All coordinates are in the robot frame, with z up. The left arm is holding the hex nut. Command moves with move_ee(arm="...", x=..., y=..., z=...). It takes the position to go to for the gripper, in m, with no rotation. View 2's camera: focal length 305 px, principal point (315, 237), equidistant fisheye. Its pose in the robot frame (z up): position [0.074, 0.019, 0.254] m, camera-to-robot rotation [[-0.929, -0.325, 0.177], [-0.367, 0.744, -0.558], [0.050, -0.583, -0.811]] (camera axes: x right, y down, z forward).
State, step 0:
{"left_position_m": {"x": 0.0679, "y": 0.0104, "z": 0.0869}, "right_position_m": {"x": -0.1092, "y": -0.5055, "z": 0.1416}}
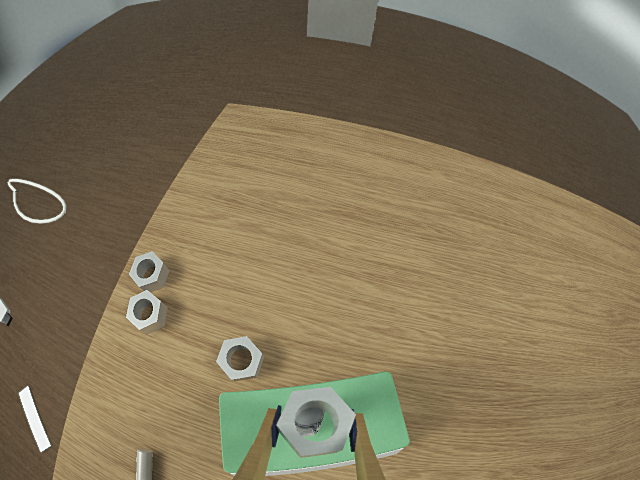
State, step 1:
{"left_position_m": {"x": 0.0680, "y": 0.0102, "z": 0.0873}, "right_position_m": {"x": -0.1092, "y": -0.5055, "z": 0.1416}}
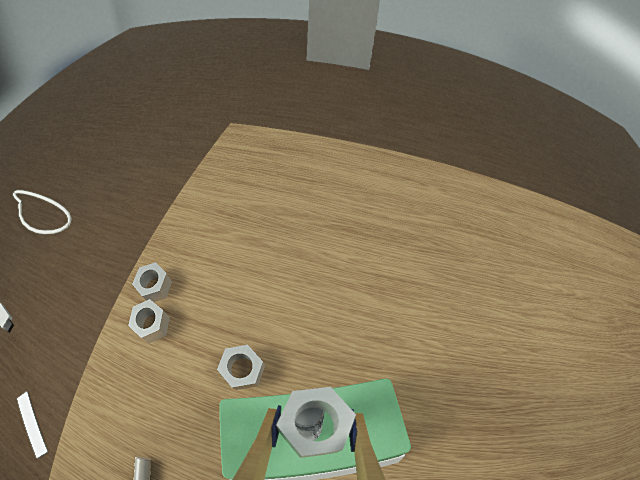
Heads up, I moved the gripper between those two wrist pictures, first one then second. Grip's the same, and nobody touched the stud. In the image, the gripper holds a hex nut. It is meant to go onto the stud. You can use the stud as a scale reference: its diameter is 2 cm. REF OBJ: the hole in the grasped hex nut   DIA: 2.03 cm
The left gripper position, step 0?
{"x": 0.0679, "y": 0.0104, "z": 0.0869}

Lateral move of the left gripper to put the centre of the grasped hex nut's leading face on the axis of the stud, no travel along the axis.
move_ee(arm="left", x=0.0753, y=0.0025, z=0.0849)
